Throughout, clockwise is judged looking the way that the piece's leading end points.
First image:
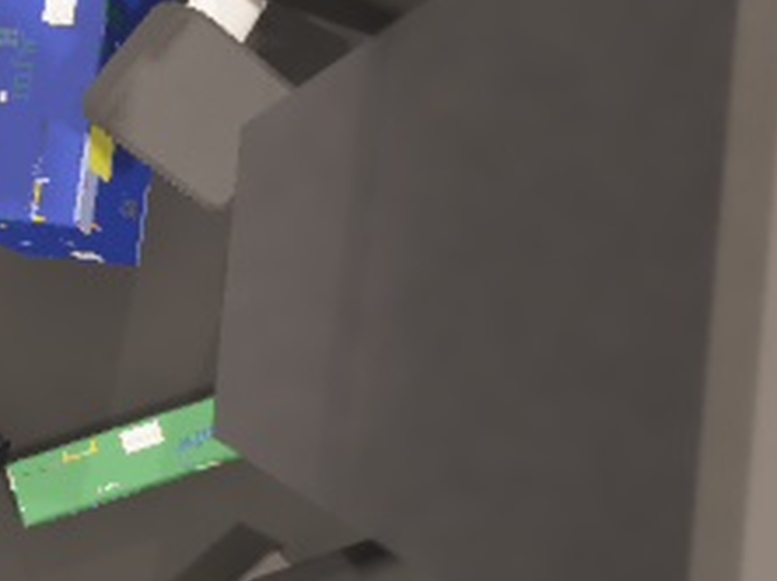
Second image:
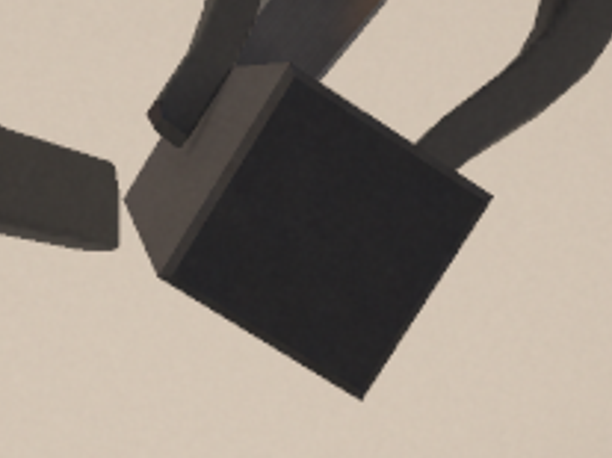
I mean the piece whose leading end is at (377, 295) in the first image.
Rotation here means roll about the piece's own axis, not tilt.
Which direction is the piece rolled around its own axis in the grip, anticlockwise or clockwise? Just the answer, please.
Clockwise
